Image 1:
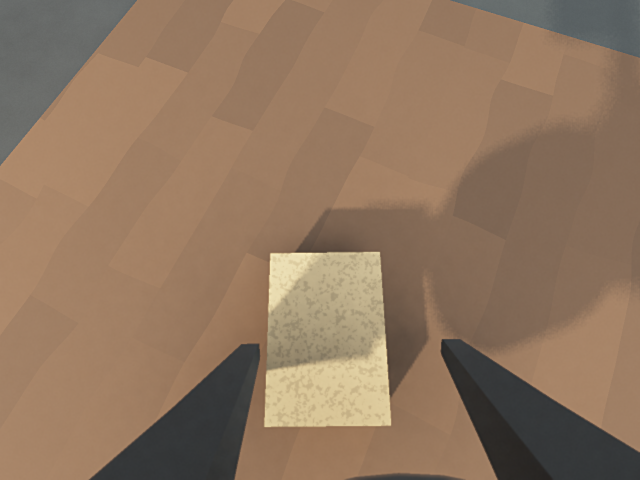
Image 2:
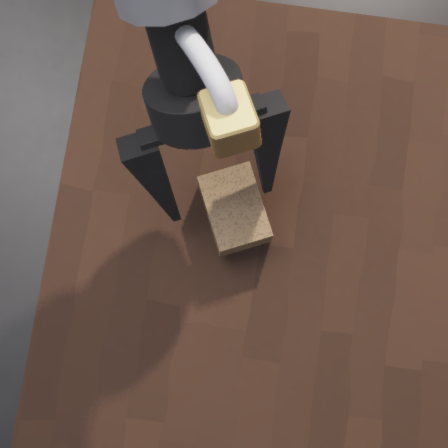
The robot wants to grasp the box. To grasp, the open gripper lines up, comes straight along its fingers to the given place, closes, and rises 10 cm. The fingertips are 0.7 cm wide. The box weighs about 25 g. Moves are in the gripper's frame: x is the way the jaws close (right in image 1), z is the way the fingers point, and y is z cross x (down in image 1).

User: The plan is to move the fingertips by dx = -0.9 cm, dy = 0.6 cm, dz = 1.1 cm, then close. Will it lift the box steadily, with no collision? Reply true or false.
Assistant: true
